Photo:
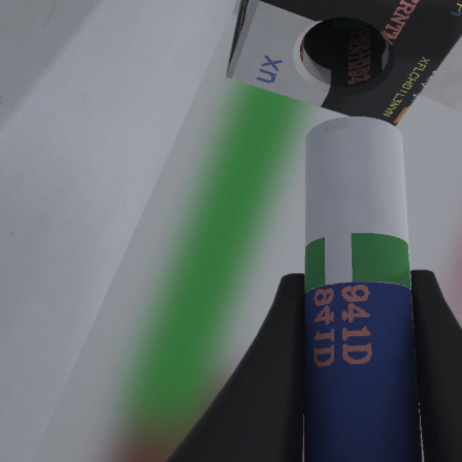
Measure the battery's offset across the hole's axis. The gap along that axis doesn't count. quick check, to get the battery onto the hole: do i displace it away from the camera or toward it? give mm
toward the camera, 1.1 mm
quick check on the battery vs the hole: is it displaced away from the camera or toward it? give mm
away from the camera, 1.1 mm
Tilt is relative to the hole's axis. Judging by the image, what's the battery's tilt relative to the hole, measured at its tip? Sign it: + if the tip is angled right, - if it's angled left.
-2.2°
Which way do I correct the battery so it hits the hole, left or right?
left
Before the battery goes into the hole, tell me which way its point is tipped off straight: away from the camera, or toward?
Toward
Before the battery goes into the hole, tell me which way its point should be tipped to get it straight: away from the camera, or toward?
Away
